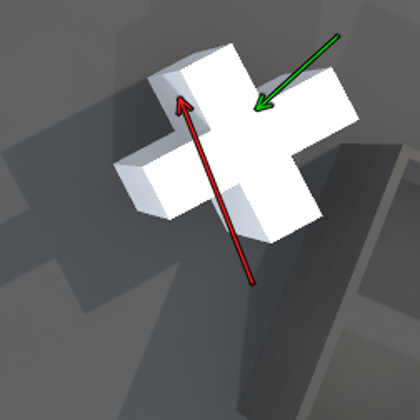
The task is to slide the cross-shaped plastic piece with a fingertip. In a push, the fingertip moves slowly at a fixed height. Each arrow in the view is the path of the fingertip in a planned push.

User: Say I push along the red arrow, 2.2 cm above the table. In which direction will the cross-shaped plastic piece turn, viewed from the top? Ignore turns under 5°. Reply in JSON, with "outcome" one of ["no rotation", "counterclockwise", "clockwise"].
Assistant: {"outcome": "clockwise"}

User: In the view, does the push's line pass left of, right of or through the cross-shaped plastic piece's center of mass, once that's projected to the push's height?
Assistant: Left of it

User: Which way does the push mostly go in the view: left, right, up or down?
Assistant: up

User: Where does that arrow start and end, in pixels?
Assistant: From [252, 283] to [180, 98]
